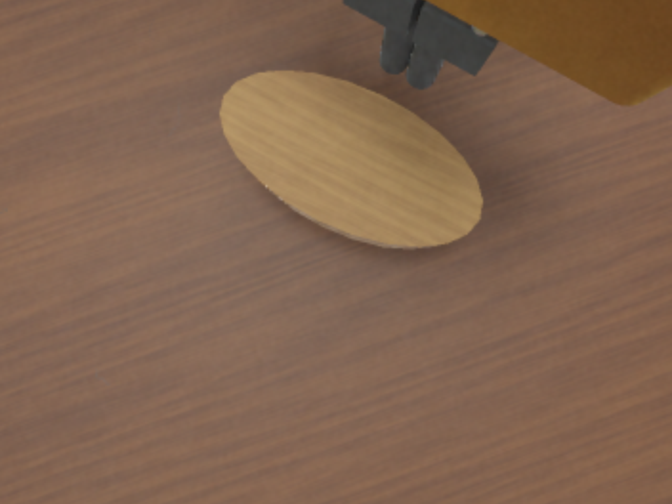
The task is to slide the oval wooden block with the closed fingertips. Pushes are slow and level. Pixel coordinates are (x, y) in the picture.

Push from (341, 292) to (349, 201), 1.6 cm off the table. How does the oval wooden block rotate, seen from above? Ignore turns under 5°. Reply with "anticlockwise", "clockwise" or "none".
none

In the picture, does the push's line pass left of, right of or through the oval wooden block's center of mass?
Through it

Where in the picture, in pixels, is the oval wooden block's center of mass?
(349, 164)

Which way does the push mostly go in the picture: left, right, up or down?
up
